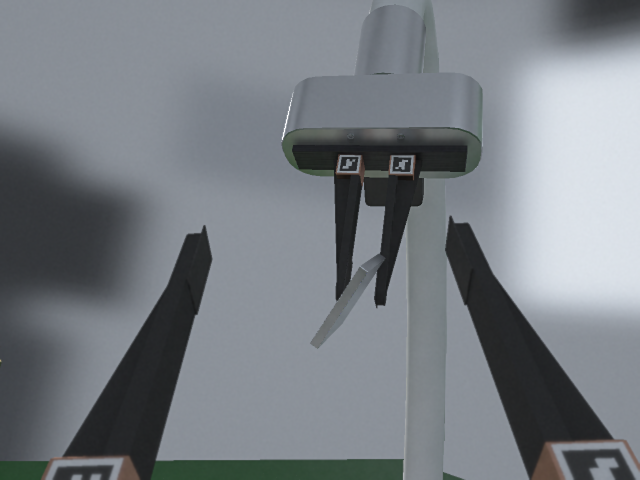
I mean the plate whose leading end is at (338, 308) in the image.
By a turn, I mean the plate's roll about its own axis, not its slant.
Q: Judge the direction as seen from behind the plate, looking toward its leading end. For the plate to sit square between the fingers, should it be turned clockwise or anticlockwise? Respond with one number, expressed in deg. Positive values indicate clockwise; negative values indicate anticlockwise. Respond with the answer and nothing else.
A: 31
